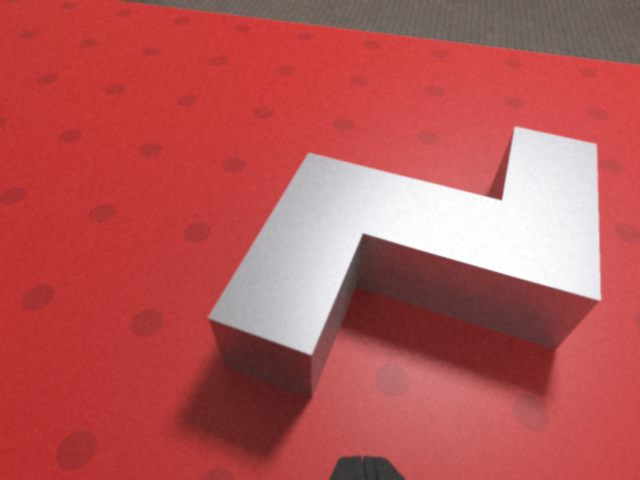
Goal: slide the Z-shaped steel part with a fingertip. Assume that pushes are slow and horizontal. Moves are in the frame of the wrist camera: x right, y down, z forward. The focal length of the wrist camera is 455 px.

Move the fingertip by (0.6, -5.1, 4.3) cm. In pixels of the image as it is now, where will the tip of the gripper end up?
(369, 231)

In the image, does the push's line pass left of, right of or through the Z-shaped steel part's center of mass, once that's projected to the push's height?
Left of it

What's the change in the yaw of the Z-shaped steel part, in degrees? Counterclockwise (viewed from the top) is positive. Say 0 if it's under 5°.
-11

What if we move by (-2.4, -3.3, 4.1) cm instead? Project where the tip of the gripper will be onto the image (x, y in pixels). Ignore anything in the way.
(272, 289)

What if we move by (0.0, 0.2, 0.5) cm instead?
(360, 461)
